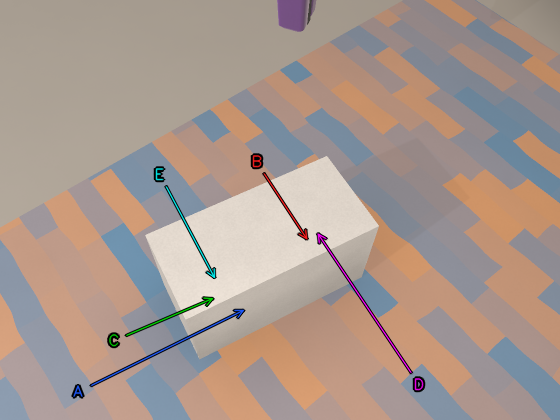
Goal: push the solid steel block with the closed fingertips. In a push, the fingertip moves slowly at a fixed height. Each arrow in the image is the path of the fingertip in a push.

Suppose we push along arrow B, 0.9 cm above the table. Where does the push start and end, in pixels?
From [264, 173] to [306, 238]

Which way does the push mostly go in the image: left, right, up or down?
down

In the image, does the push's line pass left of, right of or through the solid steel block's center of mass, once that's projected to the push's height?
Right of it

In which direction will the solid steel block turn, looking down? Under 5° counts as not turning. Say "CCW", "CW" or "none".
CW
